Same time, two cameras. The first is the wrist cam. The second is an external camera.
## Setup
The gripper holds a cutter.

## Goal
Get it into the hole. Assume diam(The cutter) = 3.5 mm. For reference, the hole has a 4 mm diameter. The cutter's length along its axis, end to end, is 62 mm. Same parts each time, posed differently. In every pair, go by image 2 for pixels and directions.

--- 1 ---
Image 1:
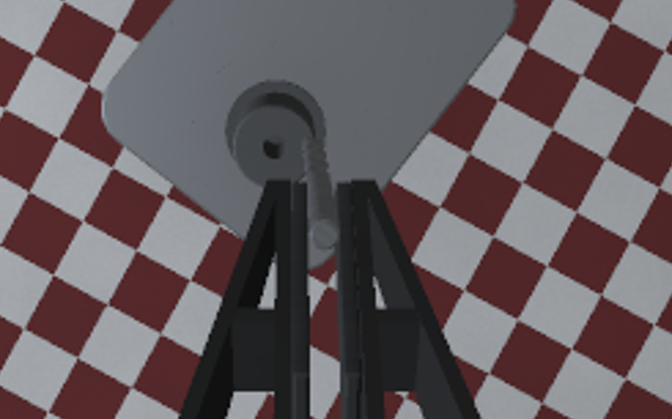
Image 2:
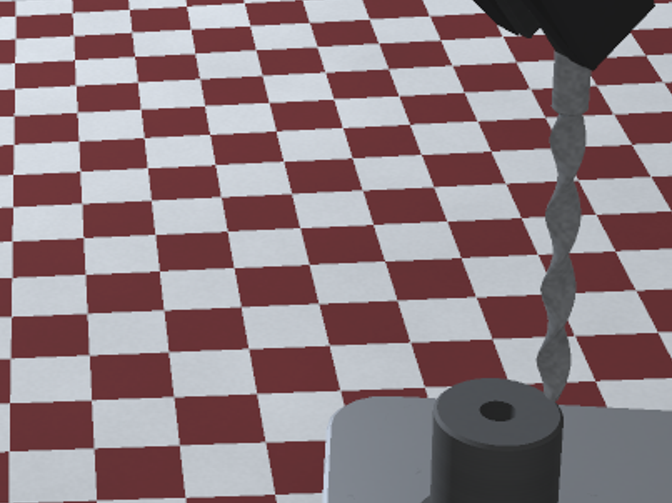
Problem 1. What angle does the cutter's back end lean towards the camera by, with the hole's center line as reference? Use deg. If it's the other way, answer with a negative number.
0
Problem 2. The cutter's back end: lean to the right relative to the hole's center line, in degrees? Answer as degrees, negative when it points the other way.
0
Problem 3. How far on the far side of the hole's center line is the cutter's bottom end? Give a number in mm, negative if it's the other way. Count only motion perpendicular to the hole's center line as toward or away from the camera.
-4
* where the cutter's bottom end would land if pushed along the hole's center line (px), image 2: (548, 435)

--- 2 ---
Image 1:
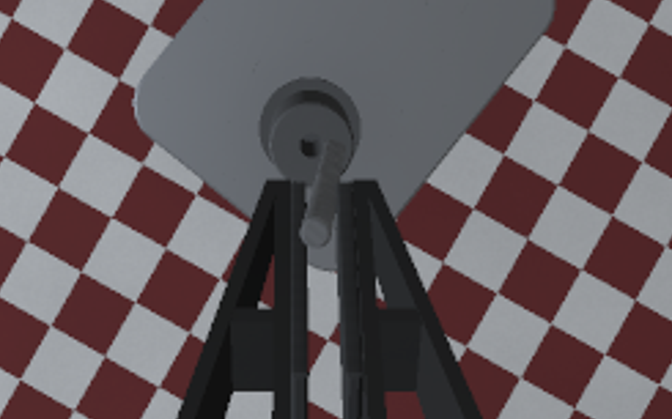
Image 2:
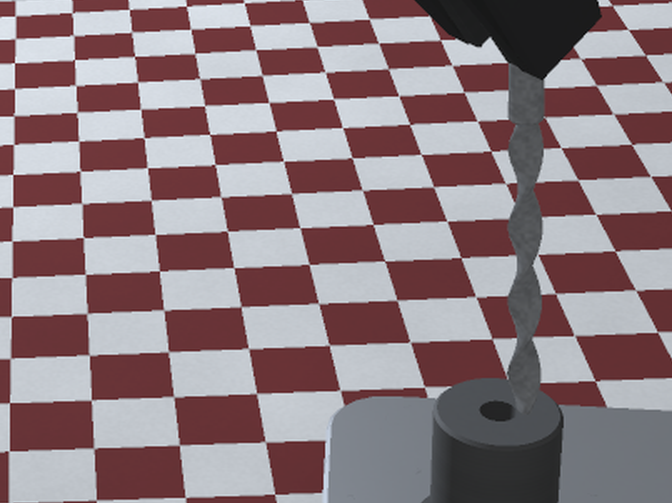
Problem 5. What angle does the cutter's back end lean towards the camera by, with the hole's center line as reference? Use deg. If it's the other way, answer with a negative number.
-3
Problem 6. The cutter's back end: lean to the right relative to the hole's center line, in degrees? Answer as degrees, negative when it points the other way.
-2
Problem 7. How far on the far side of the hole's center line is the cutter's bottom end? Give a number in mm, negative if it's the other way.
-3
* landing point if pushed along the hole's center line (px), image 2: (522, 426)

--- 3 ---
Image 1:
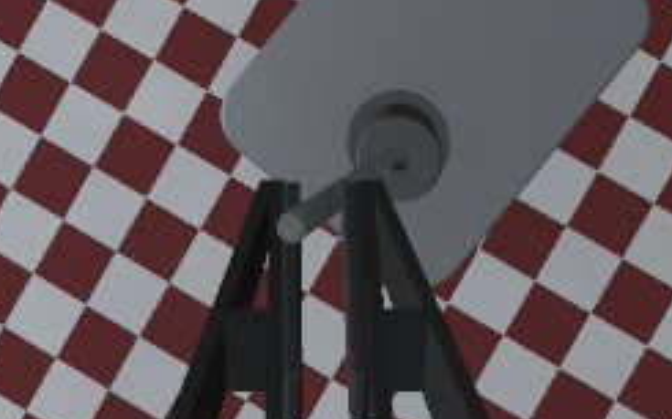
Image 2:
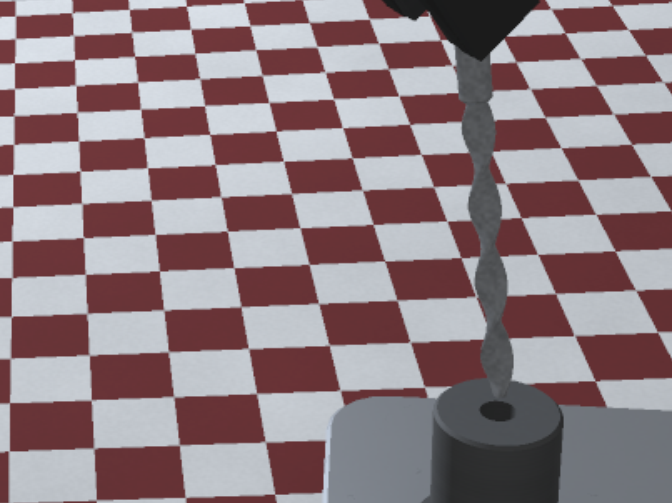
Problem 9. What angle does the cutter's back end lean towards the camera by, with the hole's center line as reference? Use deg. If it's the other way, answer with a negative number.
-10
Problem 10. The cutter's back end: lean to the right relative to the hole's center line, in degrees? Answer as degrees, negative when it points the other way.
-7
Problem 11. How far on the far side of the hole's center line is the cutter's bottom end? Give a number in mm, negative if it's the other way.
1
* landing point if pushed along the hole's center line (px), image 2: (499, 405)

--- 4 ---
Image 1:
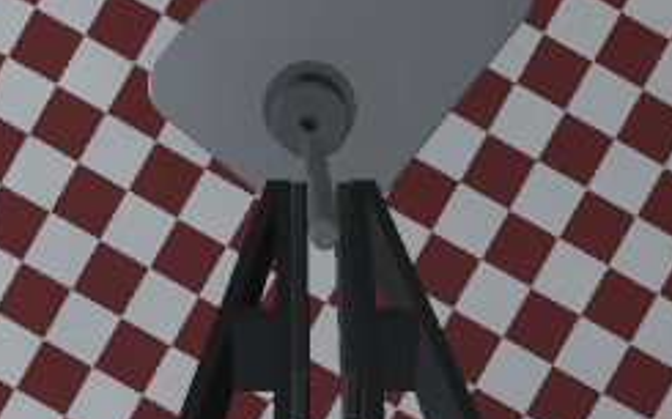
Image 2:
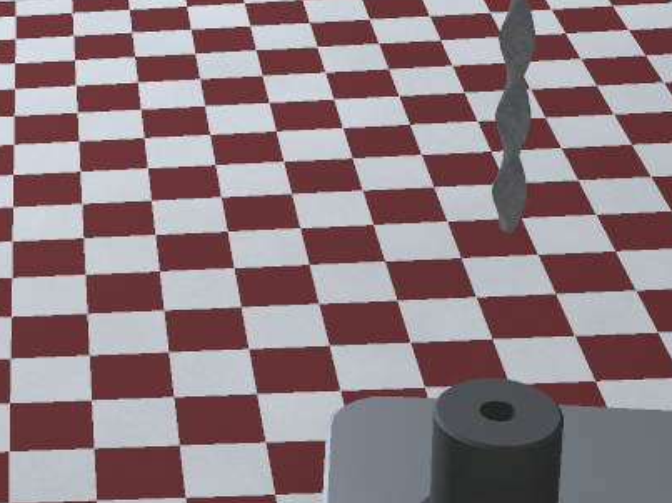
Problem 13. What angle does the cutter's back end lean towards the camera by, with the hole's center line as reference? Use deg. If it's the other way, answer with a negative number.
0
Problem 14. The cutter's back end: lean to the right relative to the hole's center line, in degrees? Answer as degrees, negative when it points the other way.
0
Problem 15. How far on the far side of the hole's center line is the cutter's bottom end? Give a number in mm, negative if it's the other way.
0
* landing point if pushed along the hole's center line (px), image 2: (498, 411)

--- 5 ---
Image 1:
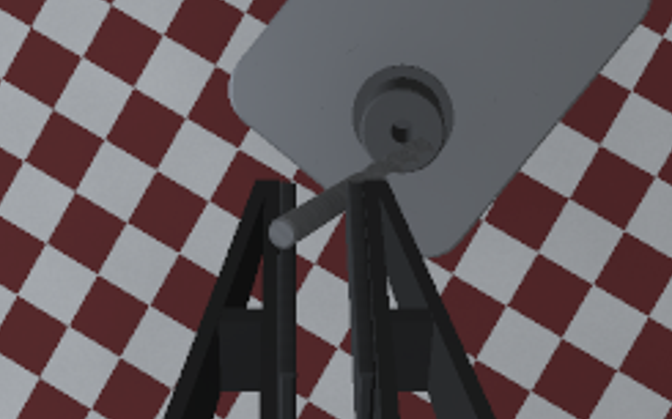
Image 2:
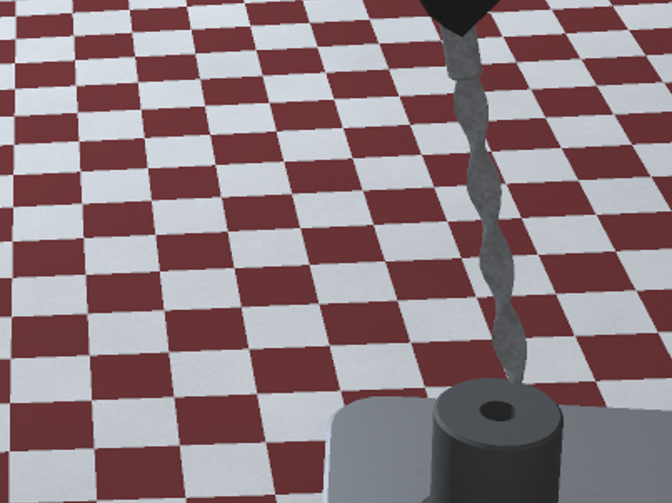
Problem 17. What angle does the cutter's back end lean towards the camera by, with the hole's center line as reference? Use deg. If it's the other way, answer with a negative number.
-12
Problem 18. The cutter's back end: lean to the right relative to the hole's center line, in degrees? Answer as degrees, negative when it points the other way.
-11
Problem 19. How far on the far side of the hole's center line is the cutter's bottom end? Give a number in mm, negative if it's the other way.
-3
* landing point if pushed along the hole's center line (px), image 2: (512, 429)

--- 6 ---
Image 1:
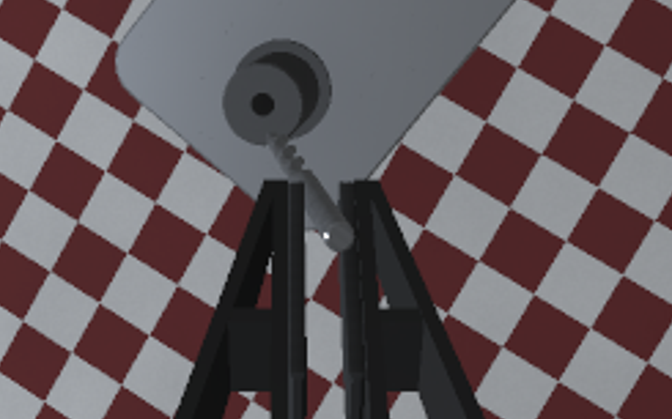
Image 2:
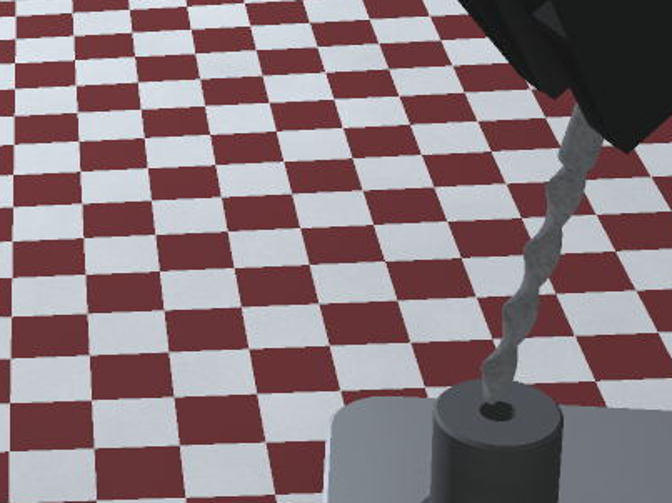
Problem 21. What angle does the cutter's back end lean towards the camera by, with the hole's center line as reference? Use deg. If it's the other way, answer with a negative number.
13
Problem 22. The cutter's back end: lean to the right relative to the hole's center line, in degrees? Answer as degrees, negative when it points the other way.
12
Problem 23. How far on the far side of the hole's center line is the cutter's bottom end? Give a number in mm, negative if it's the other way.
-6
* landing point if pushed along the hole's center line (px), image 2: (487, 439)
